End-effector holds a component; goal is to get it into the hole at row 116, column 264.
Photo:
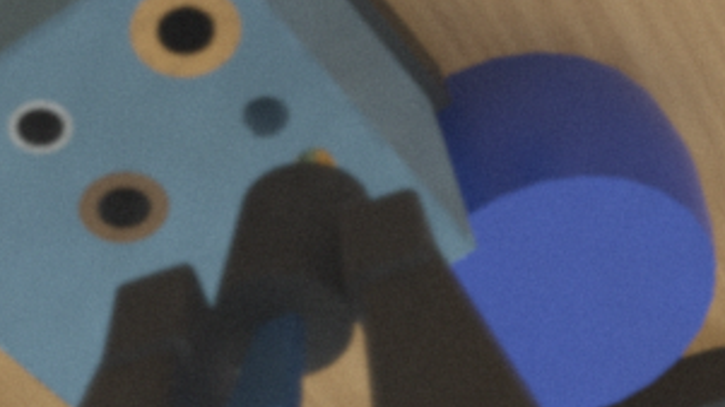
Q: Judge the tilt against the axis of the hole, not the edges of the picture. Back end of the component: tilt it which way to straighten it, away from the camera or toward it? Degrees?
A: Away from the camera, 2°
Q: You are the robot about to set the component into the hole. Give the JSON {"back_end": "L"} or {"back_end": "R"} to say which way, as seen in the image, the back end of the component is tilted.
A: {"back_end": "L"}
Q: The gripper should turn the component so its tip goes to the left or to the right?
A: So the tip goes to the left.
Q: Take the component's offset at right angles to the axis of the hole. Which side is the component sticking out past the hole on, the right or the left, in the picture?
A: right
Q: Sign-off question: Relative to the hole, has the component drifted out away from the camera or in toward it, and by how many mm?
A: Out away from the camera, 2 mm
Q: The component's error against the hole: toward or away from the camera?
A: Away
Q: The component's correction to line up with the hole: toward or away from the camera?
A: Toward
